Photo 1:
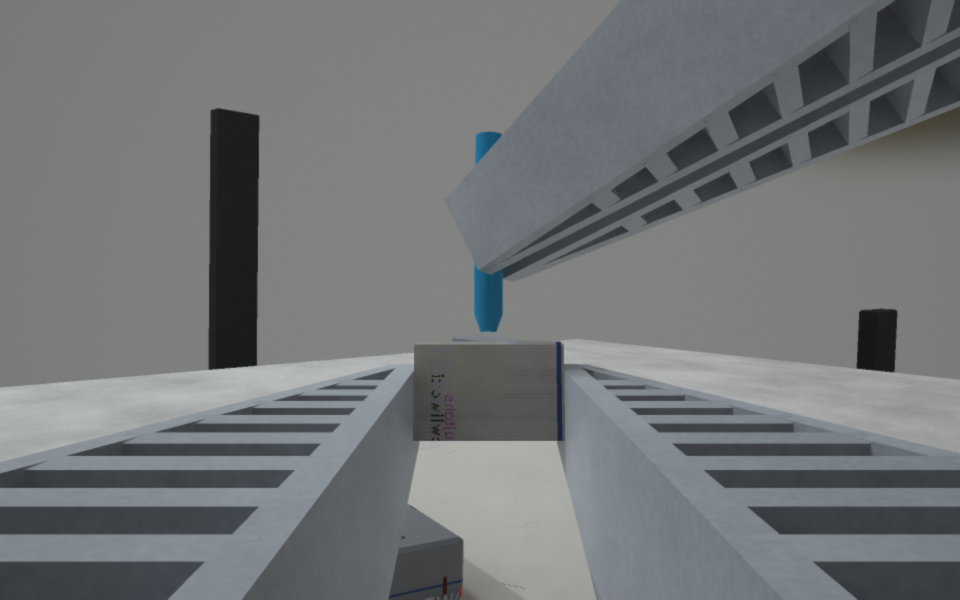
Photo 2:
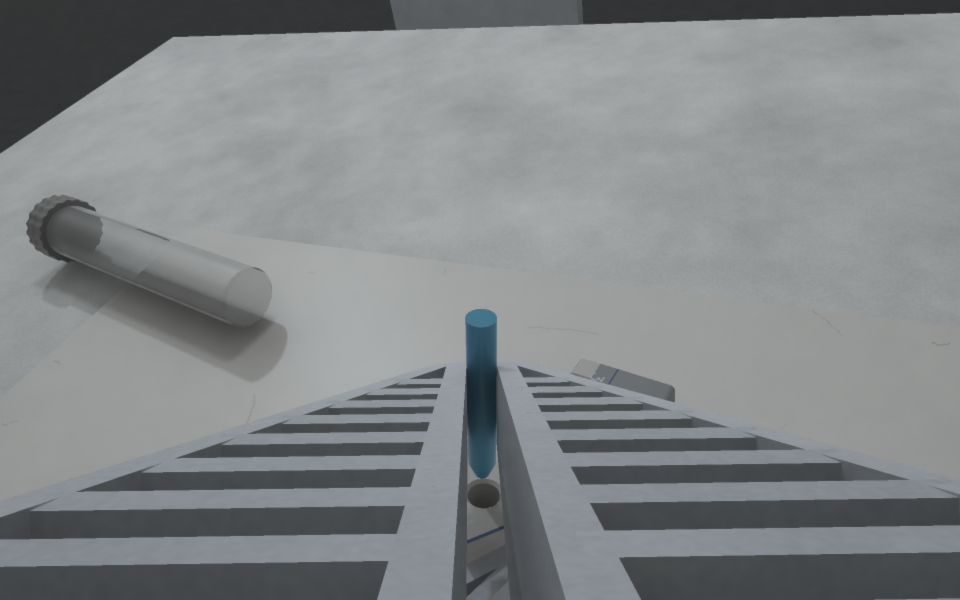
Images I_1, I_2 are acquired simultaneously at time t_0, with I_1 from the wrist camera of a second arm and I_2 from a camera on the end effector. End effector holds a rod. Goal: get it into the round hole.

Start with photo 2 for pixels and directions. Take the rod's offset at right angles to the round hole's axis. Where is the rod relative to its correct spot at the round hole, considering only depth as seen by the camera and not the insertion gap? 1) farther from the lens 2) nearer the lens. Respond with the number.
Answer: 1

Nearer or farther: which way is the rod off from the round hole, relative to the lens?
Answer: Farther
